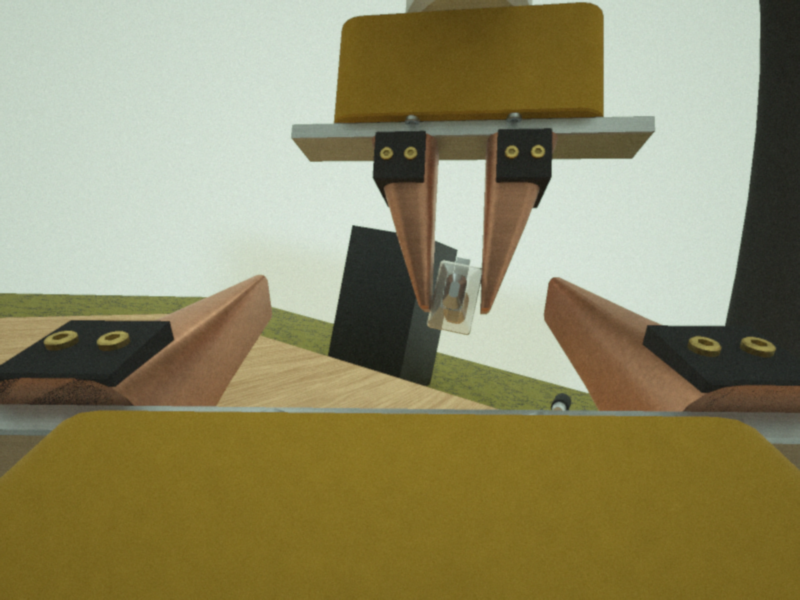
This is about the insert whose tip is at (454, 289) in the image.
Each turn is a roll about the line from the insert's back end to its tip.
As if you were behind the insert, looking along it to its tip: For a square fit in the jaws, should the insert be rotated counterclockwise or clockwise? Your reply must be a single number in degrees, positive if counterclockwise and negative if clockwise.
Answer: -10
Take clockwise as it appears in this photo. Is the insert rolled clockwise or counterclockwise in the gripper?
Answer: Clockwise
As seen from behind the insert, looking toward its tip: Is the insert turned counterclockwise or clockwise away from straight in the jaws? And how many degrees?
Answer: 10° counterclockwise
